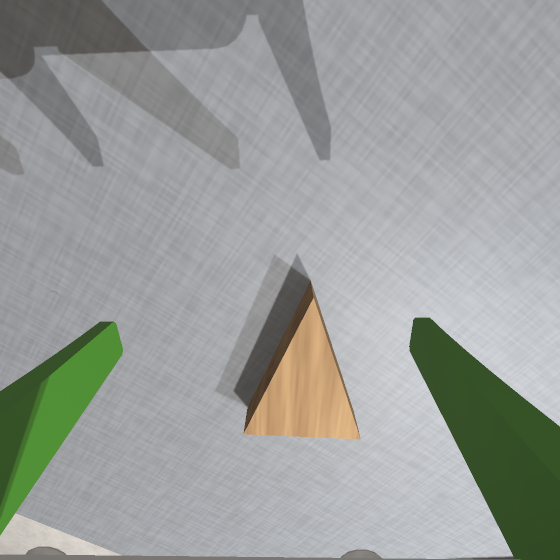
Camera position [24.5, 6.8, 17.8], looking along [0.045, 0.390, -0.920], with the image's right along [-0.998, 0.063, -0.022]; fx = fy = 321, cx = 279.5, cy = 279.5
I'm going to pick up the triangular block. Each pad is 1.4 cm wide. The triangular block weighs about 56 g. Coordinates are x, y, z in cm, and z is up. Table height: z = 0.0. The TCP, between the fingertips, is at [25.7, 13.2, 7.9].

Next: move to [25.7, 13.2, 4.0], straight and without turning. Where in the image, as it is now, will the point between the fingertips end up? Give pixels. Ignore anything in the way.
[269, 290]

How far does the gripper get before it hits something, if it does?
All the way

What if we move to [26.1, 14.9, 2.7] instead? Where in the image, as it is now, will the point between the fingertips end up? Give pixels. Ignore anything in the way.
[265, 309]

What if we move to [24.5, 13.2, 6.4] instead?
[295, 314]
